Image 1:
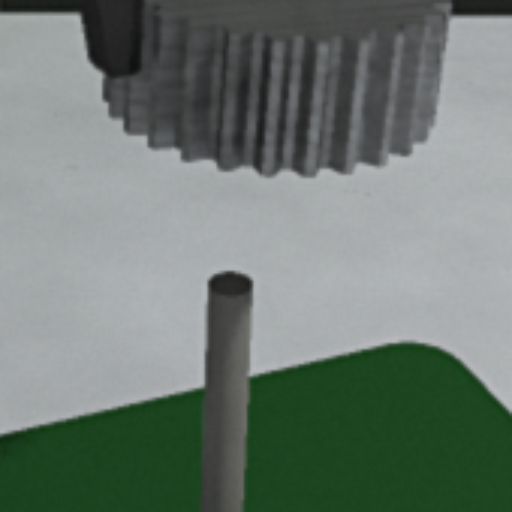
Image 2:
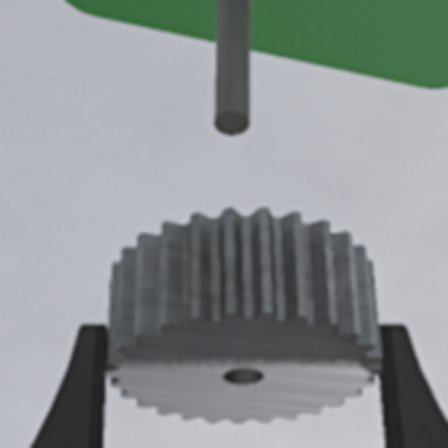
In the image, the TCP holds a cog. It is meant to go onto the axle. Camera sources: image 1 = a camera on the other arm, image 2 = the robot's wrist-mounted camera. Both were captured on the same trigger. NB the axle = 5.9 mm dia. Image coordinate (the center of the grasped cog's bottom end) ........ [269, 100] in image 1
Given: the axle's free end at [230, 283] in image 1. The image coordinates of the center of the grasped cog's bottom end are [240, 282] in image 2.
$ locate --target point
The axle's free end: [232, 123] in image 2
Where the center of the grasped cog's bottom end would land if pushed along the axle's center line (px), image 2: [242, 139]
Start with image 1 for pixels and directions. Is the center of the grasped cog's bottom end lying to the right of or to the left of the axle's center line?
Right
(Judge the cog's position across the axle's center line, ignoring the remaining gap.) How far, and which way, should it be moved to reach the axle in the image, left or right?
4 mm left
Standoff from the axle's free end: 27 mm
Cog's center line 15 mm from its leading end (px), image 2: [243, 372]
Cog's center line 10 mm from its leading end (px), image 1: [276, 22]
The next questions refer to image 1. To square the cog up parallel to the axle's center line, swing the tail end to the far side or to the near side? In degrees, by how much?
0 deg
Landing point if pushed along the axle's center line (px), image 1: [259, 292]
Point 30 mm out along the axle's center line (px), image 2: [229, 285]
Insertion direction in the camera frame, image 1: [-0.05, 0.91, 0.41]
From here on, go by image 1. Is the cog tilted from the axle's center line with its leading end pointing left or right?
Left
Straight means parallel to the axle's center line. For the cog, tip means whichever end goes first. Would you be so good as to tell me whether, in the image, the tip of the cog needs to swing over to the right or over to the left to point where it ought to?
It needs to swing 2° over to the right.
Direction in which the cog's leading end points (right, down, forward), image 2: [0.00, -0.92, 0.39]
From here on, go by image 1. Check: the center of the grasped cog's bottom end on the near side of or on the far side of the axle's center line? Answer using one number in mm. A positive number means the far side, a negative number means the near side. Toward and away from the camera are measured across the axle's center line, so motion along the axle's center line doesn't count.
-2
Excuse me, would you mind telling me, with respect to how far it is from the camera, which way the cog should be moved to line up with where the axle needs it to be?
Farther from the camera
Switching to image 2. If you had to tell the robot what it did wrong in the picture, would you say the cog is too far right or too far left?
I'd say it's too far right.
